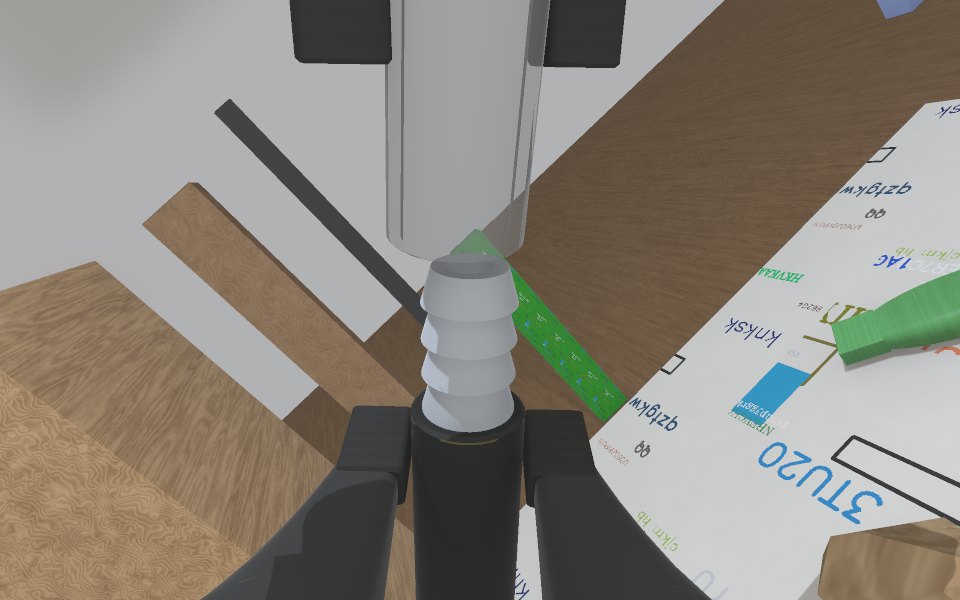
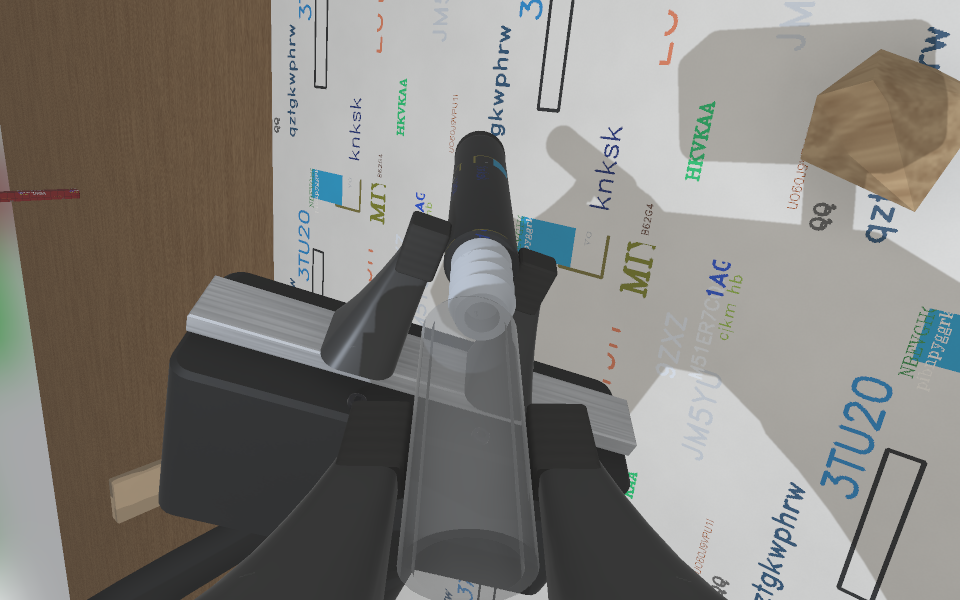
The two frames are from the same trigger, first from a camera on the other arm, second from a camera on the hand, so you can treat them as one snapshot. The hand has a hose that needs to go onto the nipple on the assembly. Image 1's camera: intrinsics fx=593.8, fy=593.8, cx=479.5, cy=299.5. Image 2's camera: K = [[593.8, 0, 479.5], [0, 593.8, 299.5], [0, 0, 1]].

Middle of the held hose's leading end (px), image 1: (455, 235)
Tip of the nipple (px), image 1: (470, 265)
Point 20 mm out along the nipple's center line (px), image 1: (472, 117)
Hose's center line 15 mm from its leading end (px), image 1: (461, 122)
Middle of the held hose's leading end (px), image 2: (469, 333)
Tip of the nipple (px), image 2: (482, 317)
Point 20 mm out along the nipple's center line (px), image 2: (482, 378)
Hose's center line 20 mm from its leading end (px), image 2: (469, 409)
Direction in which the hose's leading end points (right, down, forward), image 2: [-0.01, -0.60, 0.80]
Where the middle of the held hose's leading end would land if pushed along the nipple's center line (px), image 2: (469, 320)
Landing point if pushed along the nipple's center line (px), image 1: (455, 268)
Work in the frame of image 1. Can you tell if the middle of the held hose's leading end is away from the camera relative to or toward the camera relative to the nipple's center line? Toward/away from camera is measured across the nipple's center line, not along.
Toward
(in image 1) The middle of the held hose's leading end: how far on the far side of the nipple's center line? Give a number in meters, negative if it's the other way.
-0.0015
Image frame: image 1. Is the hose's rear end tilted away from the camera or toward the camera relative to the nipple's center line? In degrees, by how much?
6° toward
